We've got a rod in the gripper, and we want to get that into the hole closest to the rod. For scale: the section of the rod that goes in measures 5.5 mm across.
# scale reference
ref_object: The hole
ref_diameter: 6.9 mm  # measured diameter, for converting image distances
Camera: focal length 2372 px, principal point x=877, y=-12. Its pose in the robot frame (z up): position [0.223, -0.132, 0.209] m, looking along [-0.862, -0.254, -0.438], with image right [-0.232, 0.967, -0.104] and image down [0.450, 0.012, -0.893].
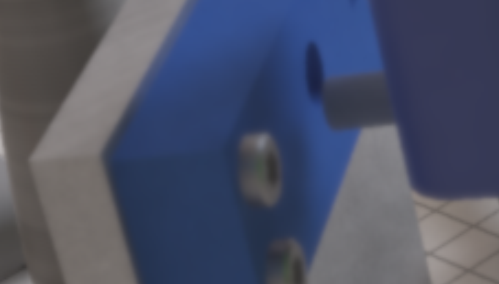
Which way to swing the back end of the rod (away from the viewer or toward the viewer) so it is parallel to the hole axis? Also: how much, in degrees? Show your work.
Leading end at x=332, y=104
10 mm back along its center line: x=428, y=93
If it were straight, that would be at x=431, y=94
The difference has a component of 2.3 px toward the viewer
At about 2.27 px/mm, that's 2.3 / 2.27 = 1.0 mm
Its back end leans asin(1.0 / 10) = 6° that way, so its leading end points away from the viewer
Final answer: 6° away

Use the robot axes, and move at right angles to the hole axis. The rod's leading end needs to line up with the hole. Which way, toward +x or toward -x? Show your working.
Move toward the bottom of the picture ≈ -3.1 mm, along [0.44, 0.11, -0.89]
Move away from the viewer ≈ 5.7 mm, along [-0.86, -0.22, -0.46]
x: -3.1 × 0.44 + 5.7 × -0.86 = -6.3 mm
Final answer: -x

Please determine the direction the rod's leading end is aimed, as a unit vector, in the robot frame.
[0.16, -0.98, -0.06]

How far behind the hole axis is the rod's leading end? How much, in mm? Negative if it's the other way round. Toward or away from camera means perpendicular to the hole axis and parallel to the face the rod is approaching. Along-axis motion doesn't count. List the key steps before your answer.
Leading end at x=332, y=104, hole at x=314, y=74
Gap along the axis ≈ 3.1 mm
Pushed straight in, it lands at x=302, y=107
Its miss has a component of 15.7 px toward the viewer
Scale that way ≈ 2.73 px/mm
Offset = 15.7 / 2.73 = 5.8 mm
Final answer: -5.8

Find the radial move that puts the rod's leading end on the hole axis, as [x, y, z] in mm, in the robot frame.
[-6.3, -1.6, 0.2]
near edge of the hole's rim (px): x=305, y=75
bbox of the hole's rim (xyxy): [305, 41, 324, 108]
